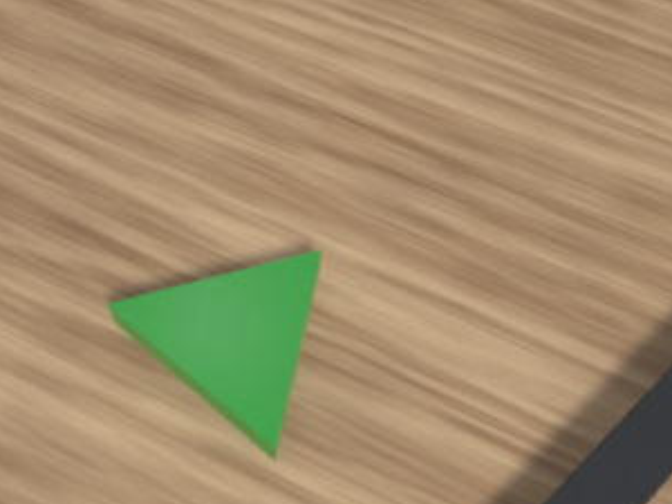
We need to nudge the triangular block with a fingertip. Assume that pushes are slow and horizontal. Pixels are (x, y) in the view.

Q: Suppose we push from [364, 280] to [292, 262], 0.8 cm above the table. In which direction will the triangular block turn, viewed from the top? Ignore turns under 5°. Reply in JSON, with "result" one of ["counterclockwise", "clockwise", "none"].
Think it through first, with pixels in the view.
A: In the view, it goes mostly left.
The center of mass is at [235, 339].
The push's line passes above the center of mass.
Pushing left, above the center of mass, turns it counterclockwise.
Answer: {"result": "counterclockwise"}
